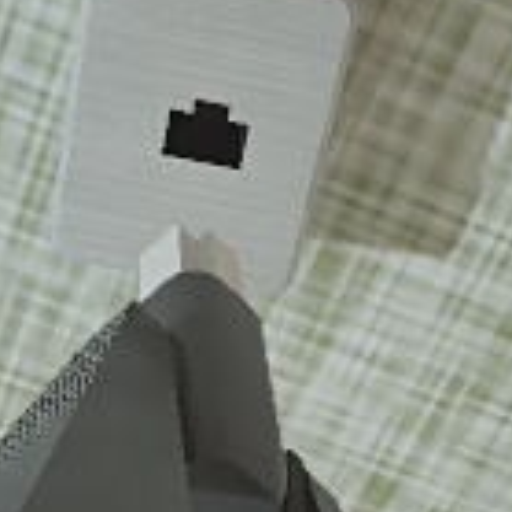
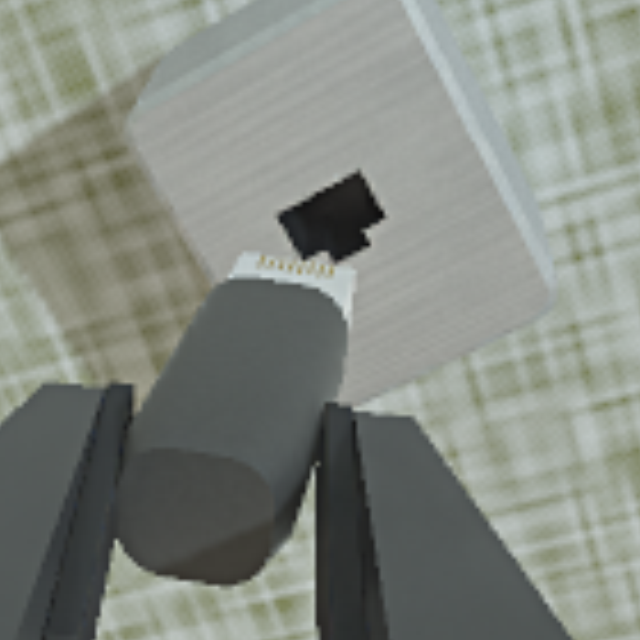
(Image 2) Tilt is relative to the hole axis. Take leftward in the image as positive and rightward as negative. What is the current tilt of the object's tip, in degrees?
-5°

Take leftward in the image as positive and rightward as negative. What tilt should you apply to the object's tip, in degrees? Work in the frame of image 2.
5°

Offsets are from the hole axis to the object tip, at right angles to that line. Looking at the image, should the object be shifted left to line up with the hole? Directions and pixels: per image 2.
No

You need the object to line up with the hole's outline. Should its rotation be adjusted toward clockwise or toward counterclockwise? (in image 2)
It should be adjusted toward counterclockwise.

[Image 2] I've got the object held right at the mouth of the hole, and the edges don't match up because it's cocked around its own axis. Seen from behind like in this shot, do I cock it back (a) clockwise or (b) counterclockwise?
b

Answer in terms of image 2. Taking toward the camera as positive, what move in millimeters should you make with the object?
-4 mm

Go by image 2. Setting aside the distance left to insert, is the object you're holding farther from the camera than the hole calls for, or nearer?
Nearer
